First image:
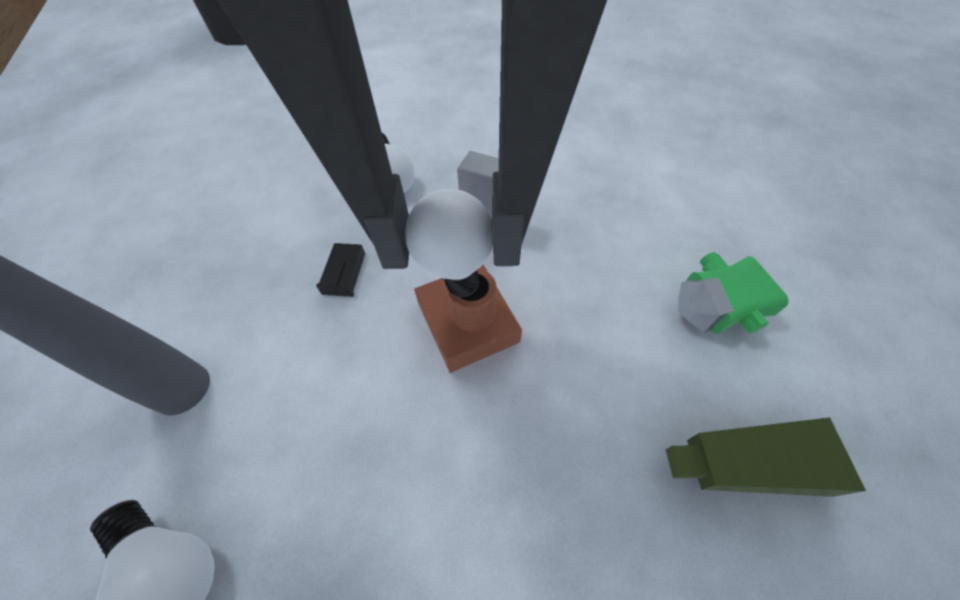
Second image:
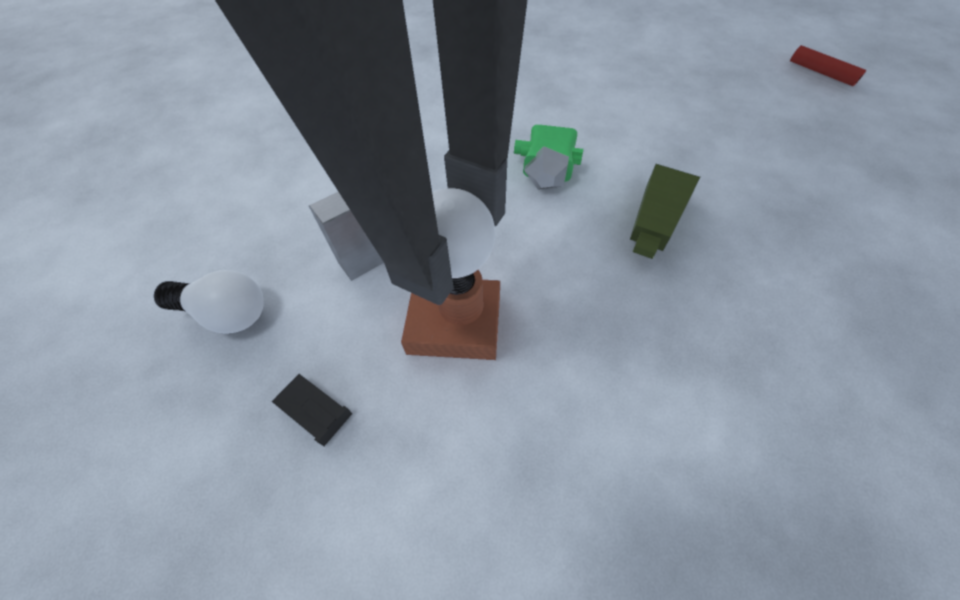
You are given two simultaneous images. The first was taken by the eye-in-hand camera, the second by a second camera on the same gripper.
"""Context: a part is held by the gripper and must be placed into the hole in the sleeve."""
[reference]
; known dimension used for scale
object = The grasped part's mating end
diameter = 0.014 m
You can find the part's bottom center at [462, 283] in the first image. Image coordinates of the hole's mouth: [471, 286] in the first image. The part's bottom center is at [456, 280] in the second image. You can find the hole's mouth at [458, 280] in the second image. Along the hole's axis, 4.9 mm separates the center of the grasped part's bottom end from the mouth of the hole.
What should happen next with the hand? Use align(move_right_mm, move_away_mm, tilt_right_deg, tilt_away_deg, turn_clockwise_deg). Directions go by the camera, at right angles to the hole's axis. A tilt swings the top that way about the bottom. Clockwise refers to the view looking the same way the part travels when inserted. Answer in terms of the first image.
align(3.6, 1.4, 5, 3, 0)
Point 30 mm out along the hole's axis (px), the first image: [468, 238]
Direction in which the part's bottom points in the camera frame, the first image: [0.09, 0.48, 0.87]
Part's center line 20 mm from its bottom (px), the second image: [453, 253]
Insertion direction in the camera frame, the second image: [0.01, 0.54, 0.84]
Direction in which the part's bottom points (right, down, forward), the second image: [-0.01, 0.45, 0.89]
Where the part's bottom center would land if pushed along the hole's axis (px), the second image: [457, 287]
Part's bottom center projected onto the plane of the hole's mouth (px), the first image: [463, 290]
